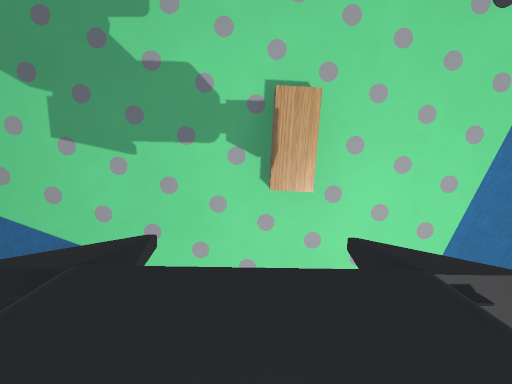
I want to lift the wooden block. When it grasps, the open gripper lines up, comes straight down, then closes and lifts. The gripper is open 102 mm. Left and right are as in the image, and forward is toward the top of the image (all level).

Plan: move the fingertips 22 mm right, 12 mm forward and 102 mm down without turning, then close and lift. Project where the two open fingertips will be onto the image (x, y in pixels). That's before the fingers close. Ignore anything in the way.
[221, 189] and [331, 191]

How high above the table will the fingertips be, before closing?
24 mm

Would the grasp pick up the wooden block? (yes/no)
no

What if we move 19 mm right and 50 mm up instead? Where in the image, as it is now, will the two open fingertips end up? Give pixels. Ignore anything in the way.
[157, 291] and [455, 295]

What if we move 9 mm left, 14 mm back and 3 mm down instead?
[144, 263] and [327, 265]

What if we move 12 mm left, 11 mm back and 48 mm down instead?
[166, 232] and [306, 235]

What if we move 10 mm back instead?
[158, 258] and [346, 261]

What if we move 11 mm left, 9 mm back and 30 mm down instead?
[157, 237] and [312, 239]

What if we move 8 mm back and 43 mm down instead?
[180, 230] and [324, 233]

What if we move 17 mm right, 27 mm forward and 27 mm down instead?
[198, 184] and [360, 187]

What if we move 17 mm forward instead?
[154, 209] and [349, 212]
